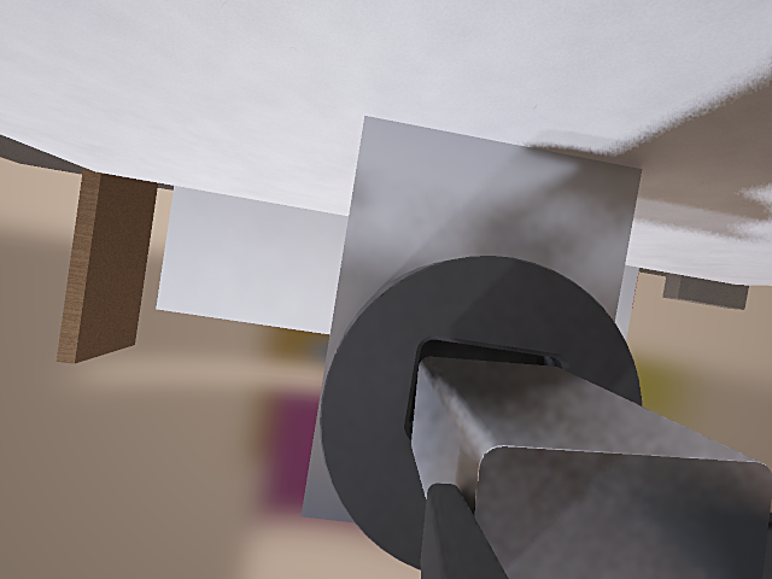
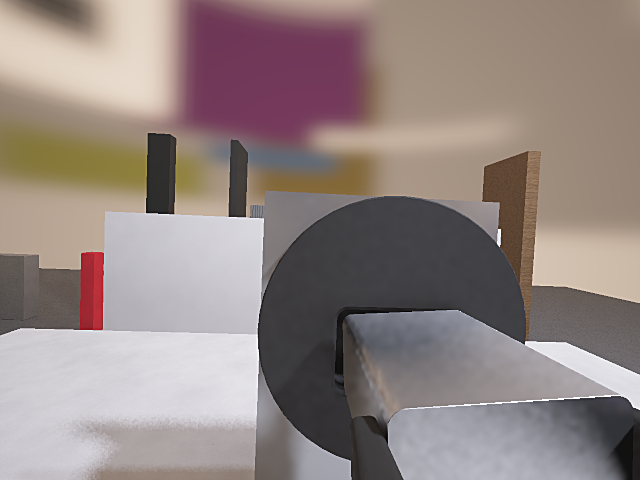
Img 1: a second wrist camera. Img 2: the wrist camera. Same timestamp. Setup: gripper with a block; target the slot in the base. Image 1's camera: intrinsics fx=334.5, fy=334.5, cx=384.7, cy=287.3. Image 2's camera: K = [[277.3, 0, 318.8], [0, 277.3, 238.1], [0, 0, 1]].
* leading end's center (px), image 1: (488, 409)
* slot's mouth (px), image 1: (488, 398)
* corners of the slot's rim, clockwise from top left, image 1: (423, 338), (567, 360), (550, 456), (407, 437)
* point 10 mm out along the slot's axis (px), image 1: (497, 408)
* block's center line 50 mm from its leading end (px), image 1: (565, 492)
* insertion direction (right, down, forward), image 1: [-0.06, -0.03, 1.00]
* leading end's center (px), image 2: (404, 352)
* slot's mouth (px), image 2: (397, 352)
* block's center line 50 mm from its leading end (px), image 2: (467, 428)
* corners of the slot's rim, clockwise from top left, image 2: (338, 310), (459, 313), (454, 393), (334, 392)
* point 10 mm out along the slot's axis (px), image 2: (404, 362)
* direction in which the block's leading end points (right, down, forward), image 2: [-0.06, -0.03, 1.00]
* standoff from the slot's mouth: 5.5 mm
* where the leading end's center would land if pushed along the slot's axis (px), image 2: (400, 347)
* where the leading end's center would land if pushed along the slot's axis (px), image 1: (483, 404)
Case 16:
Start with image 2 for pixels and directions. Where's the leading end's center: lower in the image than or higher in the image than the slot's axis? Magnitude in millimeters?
higher, 2.7 mm
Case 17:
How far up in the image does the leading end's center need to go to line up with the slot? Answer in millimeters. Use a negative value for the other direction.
-2.7
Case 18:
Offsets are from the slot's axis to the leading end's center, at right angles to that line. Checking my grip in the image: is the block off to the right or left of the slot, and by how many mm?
Right, 1.5 mm
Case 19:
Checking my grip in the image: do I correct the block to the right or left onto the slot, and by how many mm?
Left, 1.5 mm
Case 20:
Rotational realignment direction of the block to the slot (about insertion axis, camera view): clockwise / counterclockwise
clockwise
